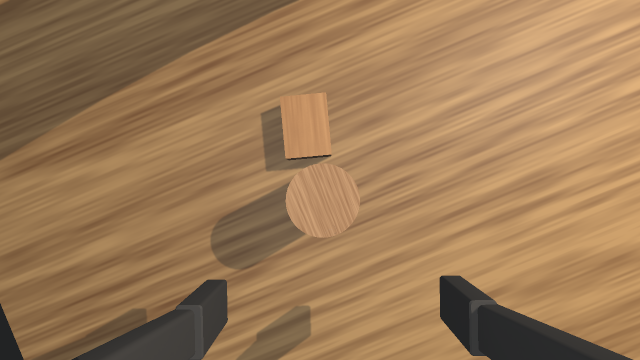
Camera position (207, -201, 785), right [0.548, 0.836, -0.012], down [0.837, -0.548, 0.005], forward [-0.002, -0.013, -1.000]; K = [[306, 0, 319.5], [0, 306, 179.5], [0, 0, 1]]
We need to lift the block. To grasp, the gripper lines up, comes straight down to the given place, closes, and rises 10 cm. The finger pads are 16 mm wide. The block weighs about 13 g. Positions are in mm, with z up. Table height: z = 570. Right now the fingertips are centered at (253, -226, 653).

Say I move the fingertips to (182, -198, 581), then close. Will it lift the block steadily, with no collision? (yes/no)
yes
